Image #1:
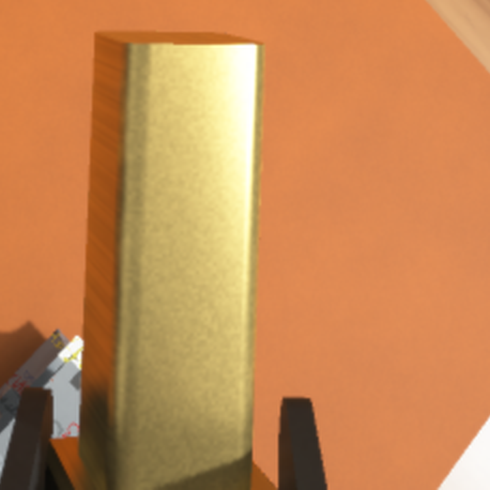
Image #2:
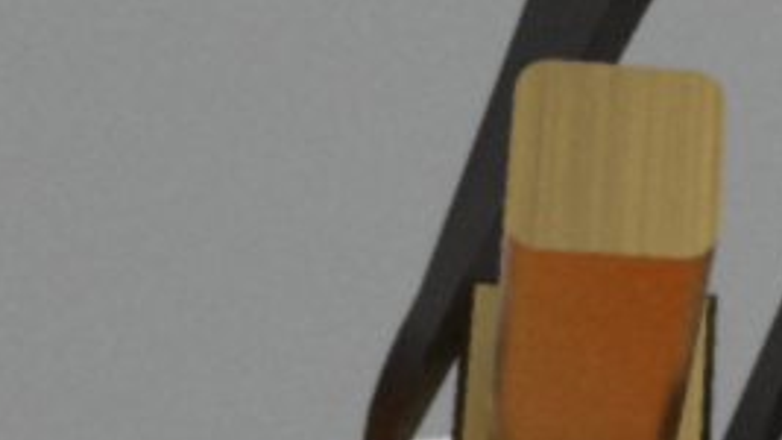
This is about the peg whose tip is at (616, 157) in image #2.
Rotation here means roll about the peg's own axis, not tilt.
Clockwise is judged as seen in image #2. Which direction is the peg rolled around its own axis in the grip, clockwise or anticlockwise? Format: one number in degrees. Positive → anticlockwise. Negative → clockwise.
18.4
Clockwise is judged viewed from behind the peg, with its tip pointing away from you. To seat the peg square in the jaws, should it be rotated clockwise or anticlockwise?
Anticlockwise
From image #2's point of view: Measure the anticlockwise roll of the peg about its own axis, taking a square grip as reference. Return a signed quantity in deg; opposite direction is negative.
18.4
